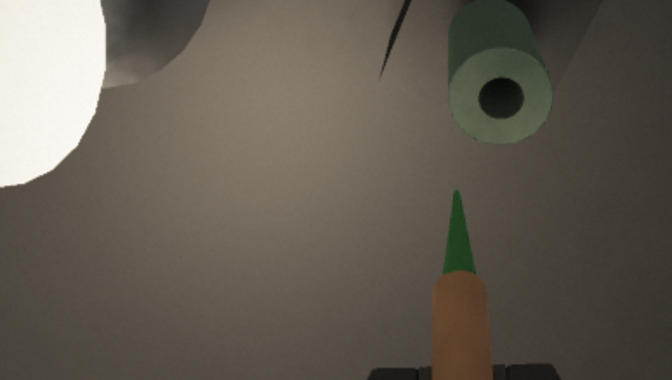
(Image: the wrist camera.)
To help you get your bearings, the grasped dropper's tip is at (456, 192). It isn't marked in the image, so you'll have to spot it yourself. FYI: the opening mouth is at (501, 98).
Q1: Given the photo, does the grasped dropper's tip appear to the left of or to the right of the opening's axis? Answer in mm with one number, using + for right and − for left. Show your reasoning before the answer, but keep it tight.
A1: Tip at (456, 192), opening at (501, 98)
Gap along the axis ≈ 2.5 mm
Pushed straight in, it lands at (456, 186)
Its miss has a component of 52.7 px left
Scale that way ≈ 5.27 px/mm
Offset = 52.7 / 5.27 = 10.0 mm
So: -10.0

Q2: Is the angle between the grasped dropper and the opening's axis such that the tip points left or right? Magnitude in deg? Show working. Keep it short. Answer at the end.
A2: Tip at (456, 192)
30 mm back along its center line: (459, 287)
If it were straight, that would be at (459, 287)
The difference has a component of 0.0 px left
At about 6.33 px/mm, that's 0.0 / 6.33 = 0.0 mm
Its back end leans asin(0.0 / 30) = 0° that way
So: 0°

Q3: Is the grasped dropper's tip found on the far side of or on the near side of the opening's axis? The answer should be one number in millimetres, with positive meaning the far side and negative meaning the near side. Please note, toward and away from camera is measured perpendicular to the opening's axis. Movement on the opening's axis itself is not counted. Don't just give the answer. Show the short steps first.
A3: Tip at (456, 192), opening at (501, 98)
Gap along the axis ≈ 2.5 mm
Pushed straight in, it lands at (456, 186)
Its miss has a component of 83.6 px to the far side
Scale that way ≈ 4.71 px/mm
Offset = 83.6 / 4.71 = 17.7 mm
So: 17.7

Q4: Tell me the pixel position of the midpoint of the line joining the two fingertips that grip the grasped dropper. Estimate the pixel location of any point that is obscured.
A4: (462, 378)

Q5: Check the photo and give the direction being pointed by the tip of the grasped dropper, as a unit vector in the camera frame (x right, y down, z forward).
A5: [-0.03, -0.60, 0.80]

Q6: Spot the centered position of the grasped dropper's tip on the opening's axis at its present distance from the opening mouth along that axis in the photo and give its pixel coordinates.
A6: (502, 103)
